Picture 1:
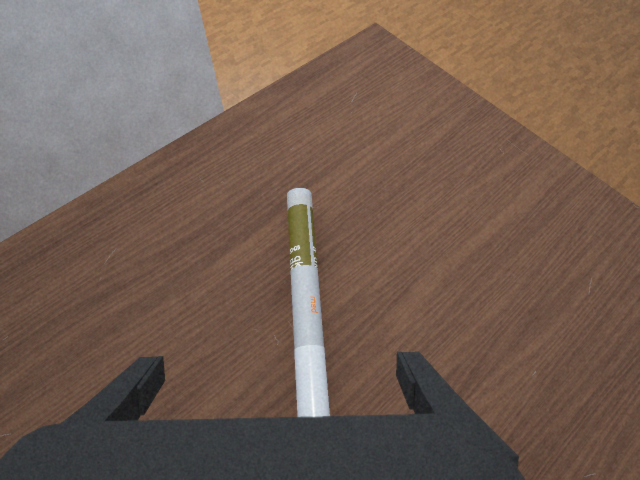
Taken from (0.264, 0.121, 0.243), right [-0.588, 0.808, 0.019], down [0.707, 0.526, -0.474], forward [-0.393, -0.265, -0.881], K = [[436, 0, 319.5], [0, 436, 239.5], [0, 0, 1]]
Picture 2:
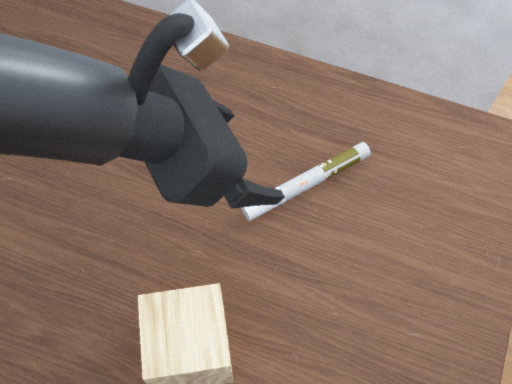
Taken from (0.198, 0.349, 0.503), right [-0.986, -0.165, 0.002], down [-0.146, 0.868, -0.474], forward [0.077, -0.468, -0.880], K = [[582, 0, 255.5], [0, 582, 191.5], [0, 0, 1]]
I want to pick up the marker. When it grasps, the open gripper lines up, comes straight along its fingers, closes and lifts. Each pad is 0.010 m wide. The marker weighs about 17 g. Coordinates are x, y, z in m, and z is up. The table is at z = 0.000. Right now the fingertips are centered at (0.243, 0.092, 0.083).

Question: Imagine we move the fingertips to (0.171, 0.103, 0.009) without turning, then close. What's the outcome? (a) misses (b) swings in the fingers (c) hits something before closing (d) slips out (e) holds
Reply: c

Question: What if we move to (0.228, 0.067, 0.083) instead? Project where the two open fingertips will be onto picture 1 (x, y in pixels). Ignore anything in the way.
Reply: (146, 297) and (361, 294)

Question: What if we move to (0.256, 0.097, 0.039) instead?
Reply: (181, 422) and (373, 418)

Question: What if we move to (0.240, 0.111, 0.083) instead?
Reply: (208, 394) and (445, 389)

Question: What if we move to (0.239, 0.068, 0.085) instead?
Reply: (124, 320) and (348, 316)

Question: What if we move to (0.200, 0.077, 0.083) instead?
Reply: (216, 258) and (420, 255)

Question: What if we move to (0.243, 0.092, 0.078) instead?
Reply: (168, 371) and (393, 366)

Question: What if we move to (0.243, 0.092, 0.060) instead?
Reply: (181, 380) and (386, 376)
